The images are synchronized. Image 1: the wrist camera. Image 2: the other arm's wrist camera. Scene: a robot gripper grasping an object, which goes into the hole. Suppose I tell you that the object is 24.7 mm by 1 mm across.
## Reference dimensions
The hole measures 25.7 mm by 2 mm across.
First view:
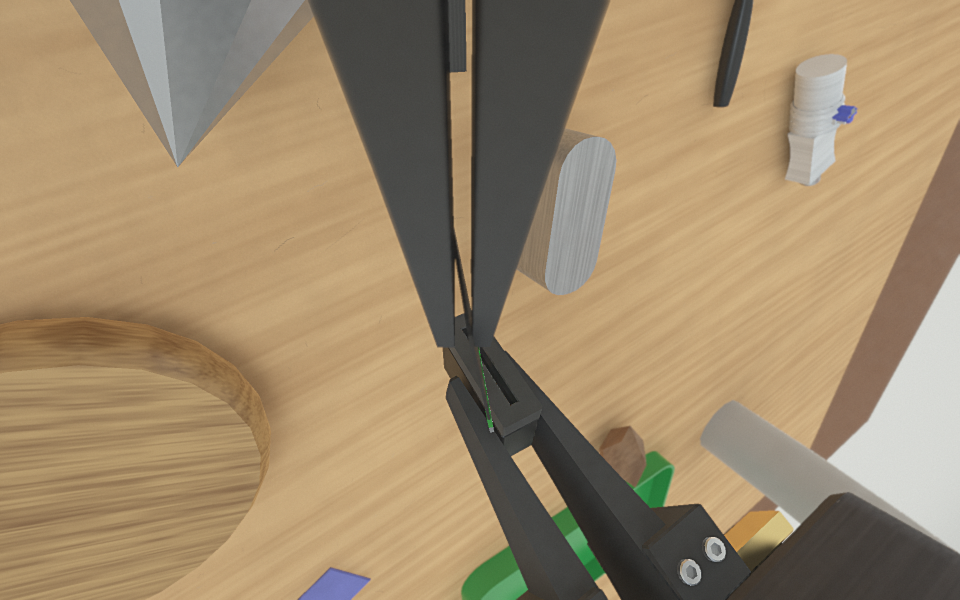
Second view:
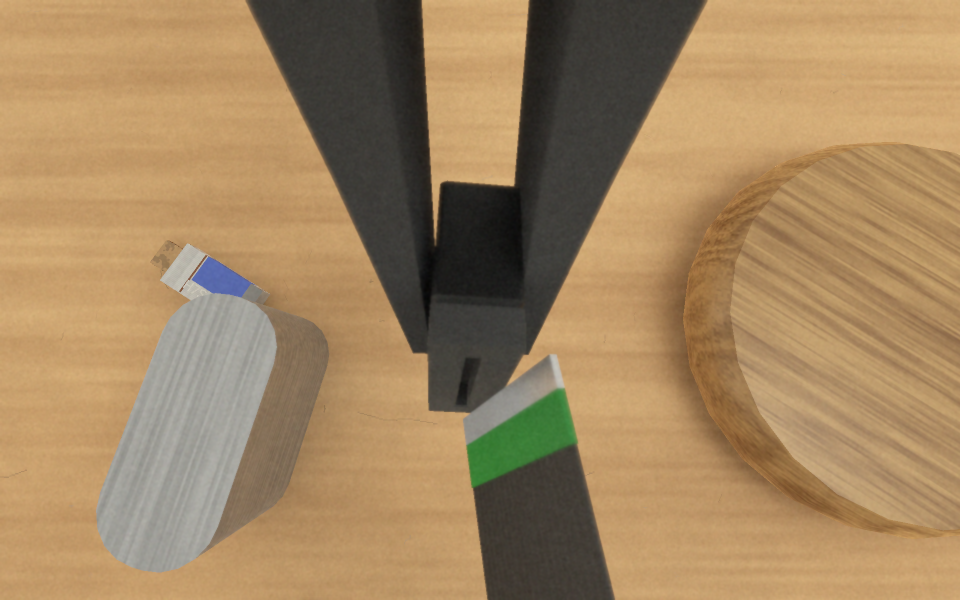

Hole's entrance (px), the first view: [488, 362]
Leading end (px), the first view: [483, 383]
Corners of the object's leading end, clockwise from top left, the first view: [474, 339], [477, 339], [494, 431], [490, 432]
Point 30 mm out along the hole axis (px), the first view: [493, 287]
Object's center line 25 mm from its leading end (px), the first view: [473, 338]
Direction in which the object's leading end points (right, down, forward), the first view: [0.09, 0.51, 0.85]
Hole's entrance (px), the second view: [466, 386]
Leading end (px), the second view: [502, 391]
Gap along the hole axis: 2 mm
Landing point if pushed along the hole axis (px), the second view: [502, 377]
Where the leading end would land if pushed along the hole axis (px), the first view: [483, 386]
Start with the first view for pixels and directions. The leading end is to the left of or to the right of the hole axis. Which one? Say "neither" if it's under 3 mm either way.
neither
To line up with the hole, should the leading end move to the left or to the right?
Right
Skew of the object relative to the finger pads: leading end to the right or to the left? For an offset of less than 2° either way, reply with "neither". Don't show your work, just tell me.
Right
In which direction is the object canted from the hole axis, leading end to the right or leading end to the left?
Right
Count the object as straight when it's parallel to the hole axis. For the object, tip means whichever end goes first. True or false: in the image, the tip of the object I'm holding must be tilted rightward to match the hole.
False
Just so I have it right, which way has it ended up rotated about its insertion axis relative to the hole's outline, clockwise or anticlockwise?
Clockwise
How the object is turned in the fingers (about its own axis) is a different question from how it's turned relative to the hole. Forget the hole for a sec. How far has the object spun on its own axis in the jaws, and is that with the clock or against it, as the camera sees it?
8 degrees against the clock
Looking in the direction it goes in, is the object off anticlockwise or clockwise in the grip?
anticlockwise
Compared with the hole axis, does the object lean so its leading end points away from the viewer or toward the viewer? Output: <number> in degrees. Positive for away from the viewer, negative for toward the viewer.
9
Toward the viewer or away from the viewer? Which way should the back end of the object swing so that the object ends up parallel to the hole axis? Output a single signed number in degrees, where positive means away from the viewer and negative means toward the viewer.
9
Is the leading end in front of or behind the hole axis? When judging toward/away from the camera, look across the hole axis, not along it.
In front
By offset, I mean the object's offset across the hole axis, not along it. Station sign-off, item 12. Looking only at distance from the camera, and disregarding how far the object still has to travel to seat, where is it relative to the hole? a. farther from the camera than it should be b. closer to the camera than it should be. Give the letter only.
b
